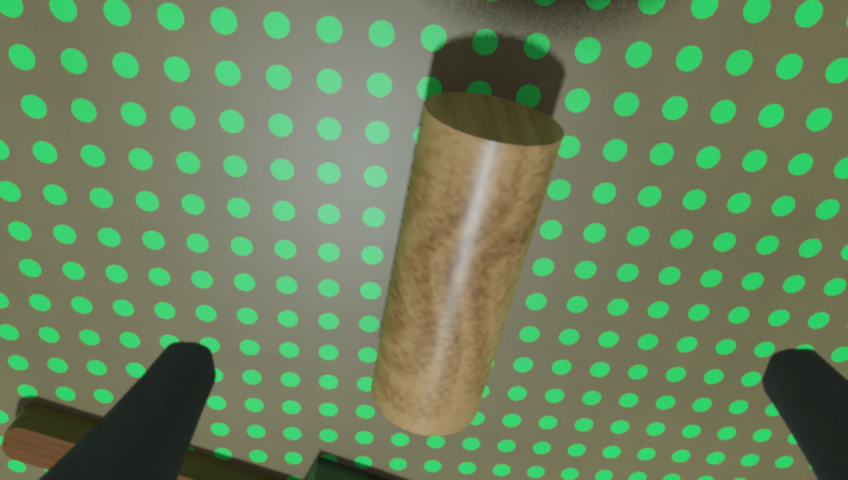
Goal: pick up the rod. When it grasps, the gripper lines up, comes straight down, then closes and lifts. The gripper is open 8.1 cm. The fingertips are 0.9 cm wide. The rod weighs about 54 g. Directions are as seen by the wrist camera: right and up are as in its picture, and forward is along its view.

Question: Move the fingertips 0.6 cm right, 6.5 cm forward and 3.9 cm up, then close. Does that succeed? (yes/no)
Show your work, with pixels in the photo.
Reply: Open fingertips: (323, 154) and (647, 158)
Their height above the table: 2.0 cm
Way in: clear.
The fingers overlap it by 1.5 cm from their tips.
Width at the pads: 3.5 cm
Once gripped, the pads press on it about 10° from head-on.
Weight: about 54 g
Center of mass: (455, 272), 3.7 cm horizontally from the middle of where it's gripped
The pads can hold that.
Answer: yes
